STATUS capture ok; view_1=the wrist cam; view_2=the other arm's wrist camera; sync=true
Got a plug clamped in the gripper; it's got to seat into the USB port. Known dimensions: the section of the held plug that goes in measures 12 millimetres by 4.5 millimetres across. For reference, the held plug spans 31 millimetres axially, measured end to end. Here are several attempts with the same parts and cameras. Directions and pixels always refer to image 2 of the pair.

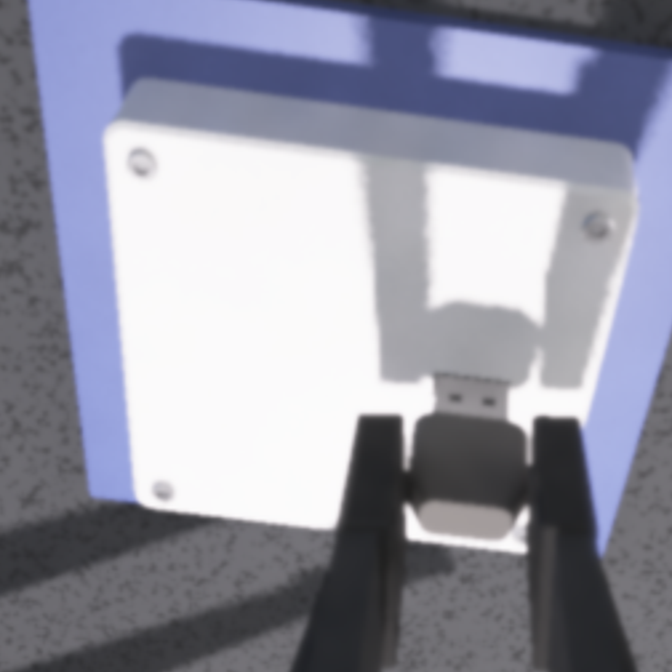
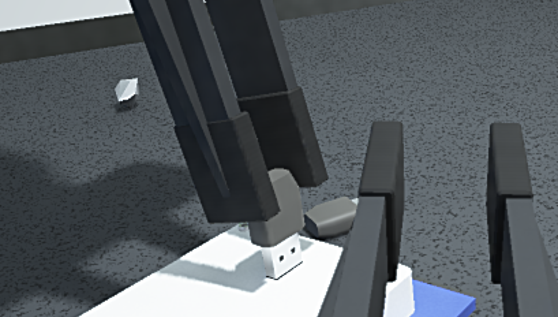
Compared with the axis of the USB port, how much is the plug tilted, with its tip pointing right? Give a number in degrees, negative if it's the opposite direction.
0
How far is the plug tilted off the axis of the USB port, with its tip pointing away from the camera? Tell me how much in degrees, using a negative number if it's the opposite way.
0
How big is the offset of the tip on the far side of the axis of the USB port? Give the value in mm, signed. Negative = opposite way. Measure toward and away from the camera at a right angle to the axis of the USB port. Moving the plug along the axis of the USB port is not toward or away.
0.2
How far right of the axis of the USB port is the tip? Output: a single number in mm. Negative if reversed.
-0.1

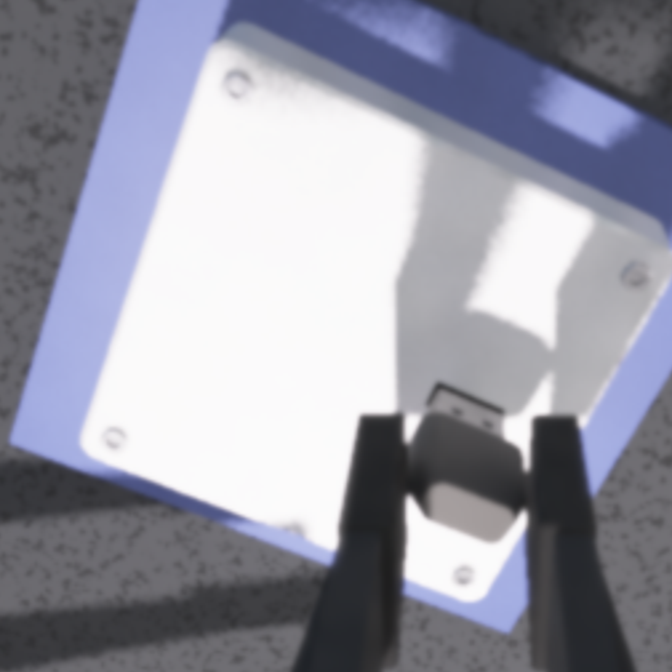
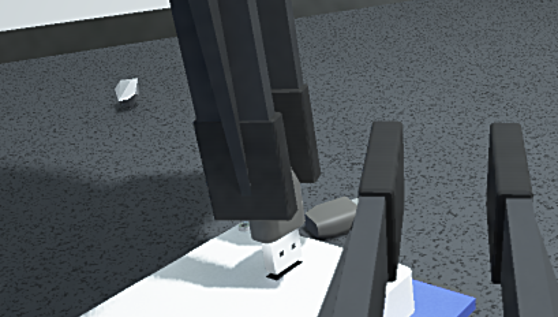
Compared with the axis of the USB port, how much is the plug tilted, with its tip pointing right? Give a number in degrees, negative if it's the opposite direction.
-1
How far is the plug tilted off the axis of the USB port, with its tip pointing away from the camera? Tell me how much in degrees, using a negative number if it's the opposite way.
0
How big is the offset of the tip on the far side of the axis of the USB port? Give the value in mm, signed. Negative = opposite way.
0.2
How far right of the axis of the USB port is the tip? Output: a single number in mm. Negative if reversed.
0.2
